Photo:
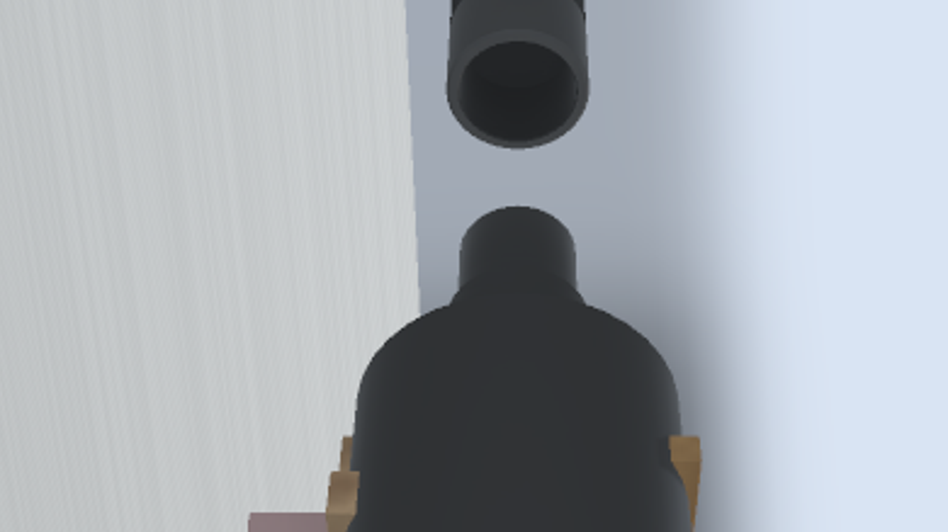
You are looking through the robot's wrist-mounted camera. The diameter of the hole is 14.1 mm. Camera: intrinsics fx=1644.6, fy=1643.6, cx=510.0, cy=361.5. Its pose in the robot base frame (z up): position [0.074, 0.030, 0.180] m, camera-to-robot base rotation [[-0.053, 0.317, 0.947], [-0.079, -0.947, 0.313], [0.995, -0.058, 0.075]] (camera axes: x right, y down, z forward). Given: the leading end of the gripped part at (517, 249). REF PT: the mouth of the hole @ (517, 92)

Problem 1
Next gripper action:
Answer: It's lined up and straight, so slide it straight in.
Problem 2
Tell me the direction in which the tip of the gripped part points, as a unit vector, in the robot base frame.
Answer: [0.47, 0.88, 0.10]
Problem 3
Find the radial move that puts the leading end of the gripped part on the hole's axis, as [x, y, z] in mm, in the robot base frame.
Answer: [0.0, 0.0, 0.0]
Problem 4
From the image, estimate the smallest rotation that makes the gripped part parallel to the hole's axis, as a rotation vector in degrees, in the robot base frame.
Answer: [0, 0, 0]
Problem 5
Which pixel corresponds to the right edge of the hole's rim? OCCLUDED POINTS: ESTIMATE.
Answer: (576, 92)
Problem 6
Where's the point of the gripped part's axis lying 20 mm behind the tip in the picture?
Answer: (517, 378)
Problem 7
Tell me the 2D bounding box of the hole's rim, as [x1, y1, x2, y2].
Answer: [459, 42, 576, 140]
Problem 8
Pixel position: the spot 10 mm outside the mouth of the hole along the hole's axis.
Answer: (517, 141)
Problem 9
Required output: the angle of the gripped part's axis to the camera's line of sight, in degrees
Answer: 39
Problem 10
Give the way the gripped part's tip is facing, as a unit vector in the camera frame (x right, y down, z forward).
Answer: [0.00, -0.69, 0.73]
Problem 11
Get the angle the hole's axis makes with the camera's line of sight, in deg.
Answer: 34
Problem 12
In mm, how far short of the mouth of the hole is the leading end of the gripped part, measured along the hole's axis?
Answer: 29.6 mm
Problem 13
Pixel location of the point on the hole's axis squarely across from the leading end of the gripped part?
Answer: (517, 249)
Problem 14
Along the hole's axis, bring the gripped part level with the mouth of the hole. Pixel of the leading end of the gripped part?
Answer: (517, 92)
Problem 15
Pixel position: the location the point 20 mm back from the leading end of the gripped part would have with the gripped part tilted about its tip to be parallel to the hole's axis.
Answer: (517, 378)
